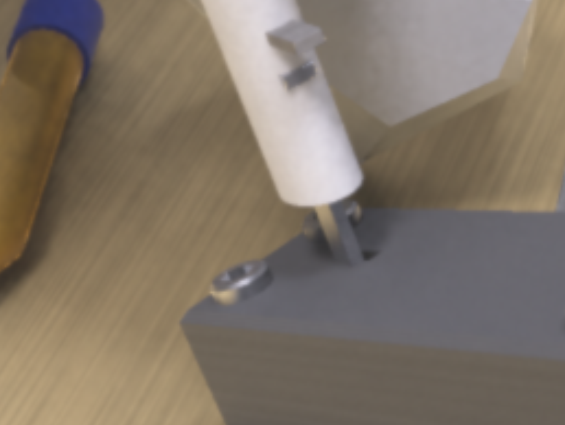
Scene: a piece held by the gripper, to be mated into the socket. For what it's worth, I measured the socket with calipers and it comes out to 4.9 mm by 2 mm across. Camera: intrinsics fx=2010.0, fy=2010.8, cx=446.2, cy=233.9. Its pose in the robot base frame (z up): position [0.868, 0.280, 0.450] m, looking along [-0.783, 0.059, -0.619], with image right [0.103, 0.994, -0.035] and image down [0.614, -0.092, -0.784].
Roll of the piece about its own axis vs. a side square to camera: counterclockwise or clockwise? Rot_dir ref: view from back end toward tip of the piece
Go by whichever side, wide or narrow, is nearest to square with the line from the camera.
Counterclockwise

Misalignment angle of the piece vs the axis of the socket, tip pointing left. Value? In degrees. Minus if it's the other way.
1

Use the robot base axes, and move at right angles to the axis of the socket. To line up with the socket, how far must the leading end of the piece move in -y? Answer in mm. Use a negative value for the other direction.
-1

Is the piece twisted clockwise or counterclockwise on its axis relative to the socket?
Clockwise

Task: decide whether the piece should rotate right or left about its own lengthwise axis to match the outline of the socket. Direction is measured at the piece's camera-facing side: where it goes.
Right

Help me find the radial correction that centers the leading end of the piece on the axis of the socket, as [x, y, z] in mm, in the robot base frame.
[-0.9, 1.0, 0.0]

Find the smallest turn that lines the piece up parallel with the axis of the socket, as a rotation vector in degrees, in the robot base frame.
[2, -4, 0]

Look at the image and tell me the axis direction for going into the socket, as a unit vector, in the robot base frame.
[0.31, 0.29, -0.91]

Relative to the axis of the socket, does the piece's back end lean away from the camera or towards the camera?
Towards

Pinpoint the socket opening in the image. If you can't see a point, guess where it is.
[360, 255]

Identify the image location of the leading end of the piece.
[349, 259]

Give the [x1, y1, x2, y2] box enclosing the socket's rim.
[338, 249, 382, 261]

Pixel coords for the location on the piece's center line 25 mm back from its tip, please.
[262, 35]

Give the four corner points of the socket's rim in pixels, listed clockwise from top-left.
[338, 259], [352, 249], [382, 251], [368, 261]

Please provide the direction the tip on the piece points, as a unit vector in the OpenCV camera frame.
[0.32, 0.86, 0.39]

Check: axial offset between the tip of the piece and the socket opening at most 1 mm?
Yes

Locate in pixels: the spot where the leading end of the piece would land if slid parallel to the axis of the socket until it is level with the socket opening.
[350, 262]

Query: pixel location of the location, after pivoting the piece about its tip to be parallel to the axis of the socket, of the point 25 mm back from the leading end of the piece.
[255, 34]

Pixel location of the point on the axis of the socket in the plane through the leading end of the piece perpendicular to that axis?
[359, 252]
